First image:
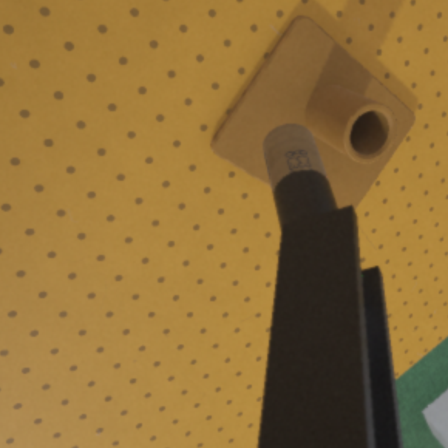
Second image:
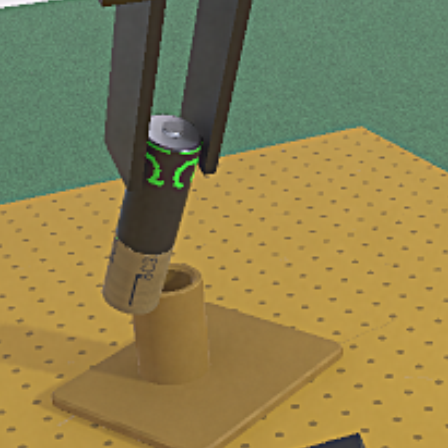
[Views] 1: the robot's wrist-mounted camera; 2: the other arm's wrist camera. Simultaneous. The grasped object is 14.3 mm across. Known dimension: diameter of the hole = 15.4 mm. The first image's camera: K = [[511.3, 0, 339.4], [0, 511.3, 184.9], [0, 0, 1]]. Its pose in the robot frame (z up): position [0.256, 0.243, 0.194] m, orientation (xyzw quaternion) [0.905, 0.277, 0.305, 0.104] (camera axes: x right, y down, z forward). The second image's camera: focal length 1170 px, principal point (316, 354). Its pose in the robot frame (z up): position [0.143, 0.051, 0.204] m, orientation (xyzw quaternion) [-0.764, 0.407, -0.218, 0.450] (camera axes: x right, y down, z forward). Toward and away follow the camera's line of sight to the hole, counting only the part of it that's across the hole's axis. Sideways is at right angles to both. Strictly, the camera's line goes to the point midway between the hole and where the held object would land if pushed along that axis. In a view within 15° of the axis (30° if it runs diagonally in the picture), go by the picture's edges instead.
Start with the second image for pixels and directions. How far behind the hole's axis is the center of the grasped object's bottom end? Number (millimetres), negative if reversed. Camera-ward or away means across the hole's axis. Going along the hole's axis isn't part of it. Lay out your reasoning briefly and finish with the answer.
The second image: tip at (130, 296), hole at (165, 278)
The first image: tip at (288, 144), hole at (371, 134)
Let g be the gap along the axis, d the offset away from the second image's camera, and s the offset to the right in the second image
s ≈ -9.6 mm
In the second image it looks -3.5 mm out along the axis: 0.9 g + 0.43 d + 0.01 s = -3.5
In the first image it looks 12.8 mm across the axis (down is positive): -0.59 d + 0.81 s = 12.8
Solving: g = 12.9 mm, d = -34.9 mm
So: -34.9

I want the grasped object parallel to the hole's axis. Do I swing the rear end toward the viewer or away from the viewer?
away

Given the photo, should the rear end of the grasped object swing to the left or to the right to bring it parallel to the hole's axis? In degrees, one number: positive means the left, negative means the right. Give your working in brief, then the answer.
Tip at (130, 296)
50 mm back along its center line: (172, 131)
If it were straight, that would be at (105, 101)
The difference has a component of 62.1 px to the right
At about 4.49 px/mm, that's 62.1 / 4.49 = 13.8 mm
Its rear end leans asin(13.8 / 50) = 16° that way, so its tip points to the left
So: 16

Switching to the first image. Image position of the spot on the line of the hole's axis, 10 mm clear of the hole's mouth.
(388, 142)

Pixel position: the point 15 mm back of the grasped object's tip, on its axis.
(298, 179)

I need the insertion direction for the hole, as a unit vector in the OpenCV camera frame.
[-0.49, -0.36, 0.79]

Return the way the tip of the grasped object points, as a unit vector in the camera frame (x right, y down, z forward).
[-0.24, -0.65, 0.72]

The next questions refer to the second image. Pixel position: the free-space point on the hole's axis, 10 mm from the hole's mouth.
(161, 246)

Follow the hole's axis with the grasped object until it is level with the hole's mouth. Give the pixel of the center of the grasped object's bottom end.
(136, 341)

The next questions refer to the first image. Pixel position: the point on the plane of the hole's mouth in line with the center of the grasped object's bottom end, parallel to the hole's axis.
(270, 131)
